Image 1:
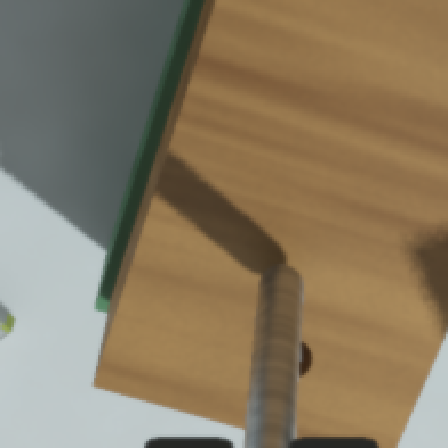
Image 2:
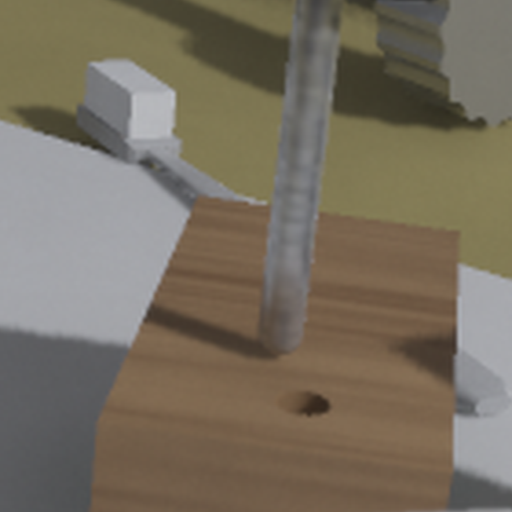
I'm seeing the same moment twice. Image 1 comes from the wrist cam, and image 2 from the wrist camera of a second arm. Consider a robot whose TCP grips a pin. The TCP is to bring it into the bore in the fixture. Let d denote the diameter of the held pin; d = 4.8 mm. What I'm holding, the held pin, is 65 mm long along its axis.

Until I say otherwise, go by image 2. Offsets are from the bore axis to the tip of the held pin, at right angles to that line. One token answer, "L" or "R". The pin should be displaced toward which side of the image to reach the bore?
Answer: R

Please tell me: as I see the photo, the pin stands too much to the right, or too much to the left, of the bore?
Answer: Too much to the left

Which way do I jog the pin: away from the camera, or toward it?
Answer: toward

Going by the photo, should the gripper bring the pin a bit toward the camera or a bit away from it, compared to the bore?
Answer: A bit toward the camera, 10.3 mm.
